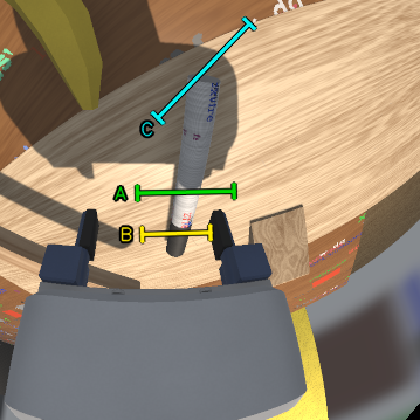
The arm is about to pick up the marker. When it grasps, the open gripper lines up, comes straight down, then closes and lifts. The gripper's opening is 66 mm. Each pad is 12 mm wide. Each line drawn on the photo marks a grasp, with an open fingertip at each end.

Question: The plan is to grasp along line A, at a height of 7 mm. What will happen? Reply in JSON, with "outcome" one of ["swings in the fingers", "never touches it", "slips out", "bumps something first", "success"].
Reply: {"outcome": "success"}
